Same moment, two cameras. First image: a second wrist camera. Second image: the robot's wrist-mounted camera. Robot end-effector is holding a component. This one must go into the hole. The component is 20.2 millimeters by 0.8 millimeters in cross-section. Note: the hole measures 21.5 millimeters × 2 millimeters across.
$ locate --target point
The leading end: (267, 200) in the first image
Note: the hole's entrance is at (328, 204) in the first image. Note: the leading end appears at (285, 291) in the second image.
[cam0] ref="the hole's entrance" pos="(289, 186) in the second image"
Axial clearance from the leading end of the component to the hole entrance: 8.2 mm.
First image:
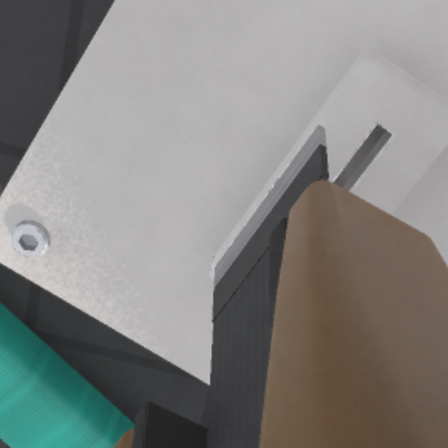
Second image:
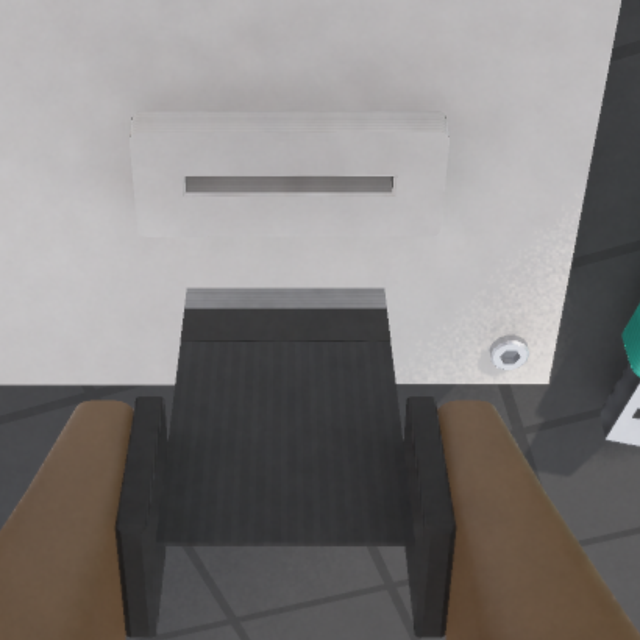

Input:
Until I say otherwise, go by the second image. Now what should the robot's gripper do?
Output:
Tilt the component's back end 8° away from the viewer, pivoting on its leading end. Shift the component 7.2 mm toward the viewer. Then push it straight in.
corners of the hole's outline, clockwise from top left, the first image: (377, 125), (392, 135), (284, 276), (269, 267)
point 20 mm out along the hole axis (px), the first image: (313, 296)
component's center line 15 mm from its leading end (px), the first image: (268, 281)
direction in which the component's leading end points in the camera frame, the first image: [0.00, -0.59, 0.81]
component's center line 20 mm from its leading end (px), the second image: (285, 403)
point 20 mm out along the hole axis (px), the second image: (290, 308)
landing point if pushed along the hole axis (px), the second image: (285, 243)
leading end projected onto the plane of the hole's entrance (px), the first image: (276, 166)

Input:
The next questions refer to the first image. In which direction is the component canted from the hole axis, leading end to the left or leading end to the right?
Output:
left
